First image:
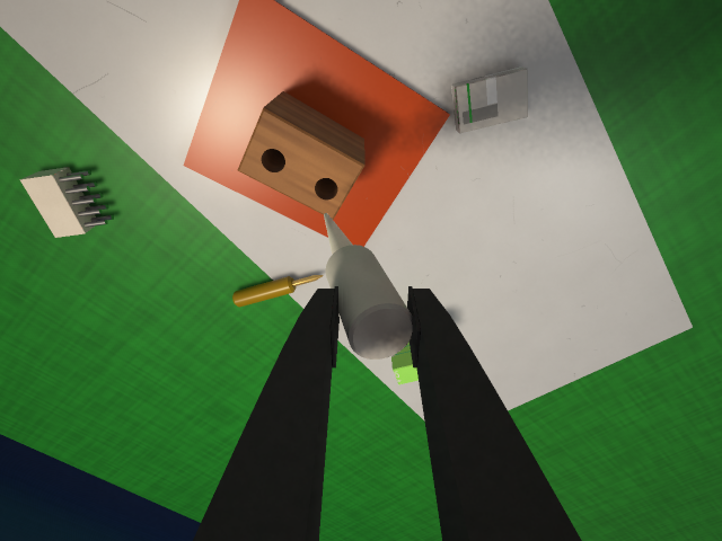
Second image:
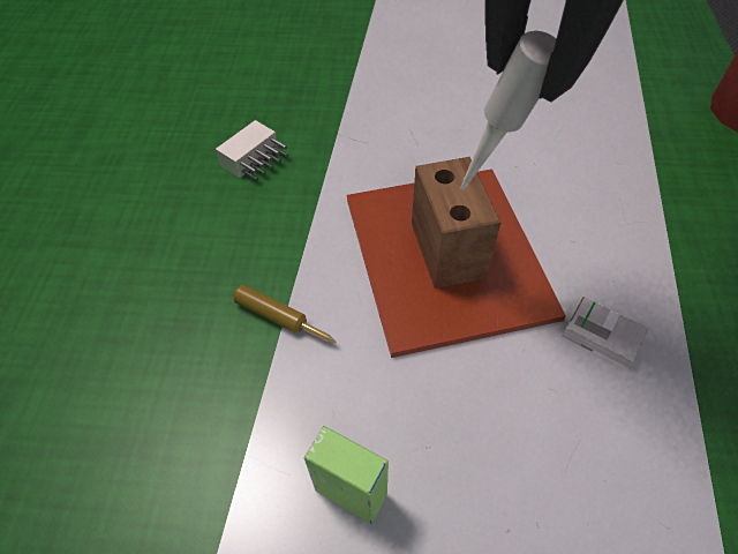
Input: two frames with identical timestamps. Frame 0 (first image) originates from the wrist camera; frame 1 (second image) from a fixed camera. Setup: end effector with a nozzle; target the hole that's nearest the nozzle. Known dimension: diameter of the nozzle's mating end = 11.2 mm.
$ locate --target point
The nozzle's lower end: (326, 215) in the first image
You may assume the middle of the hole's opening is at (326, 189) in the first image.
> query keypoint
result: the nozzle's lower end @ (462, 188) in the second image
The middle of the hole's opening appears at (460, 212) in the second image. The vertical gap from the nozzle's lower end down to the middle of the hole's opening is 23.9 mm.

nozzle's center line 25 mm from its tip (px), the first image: (335, 235)
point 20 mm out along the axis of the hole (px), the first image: (323, 203)
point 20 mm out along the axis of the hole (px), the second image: (464, 188)
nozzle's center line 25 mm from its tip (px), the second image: (479, 158)
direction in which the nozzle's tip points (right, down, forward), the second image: [-0.19, 0.45, 0.87]
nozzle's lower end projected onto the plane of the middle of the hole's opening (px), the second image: (457, 218)
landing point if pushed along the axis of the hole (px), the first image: (329, 196)

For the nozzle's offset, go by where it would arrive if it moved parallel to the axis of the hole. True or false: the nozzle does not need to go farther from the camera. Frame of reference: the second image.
False

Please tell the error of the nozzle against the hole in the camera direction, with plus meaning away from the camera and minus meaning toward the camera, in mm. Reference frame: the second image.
-4.2 mm

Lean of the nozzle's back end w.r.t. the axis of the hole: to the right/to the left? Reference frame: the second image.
right

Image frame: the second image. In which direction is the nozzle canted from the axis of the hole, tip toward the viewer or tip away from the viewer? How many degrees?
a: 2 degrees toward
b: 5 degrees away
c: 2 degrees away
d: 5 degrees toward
b

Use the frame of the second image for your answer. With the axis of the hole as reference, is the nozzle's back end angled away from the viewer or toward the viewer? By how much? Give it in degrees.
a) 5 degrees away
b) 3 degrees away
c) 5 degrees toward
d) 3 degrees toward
c

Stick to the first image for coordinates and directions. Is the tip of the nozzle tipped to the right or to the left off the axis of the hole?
left

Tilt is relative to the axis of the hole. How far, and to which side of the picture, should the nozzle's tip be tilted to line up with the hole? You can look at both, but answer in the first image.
13° to the right
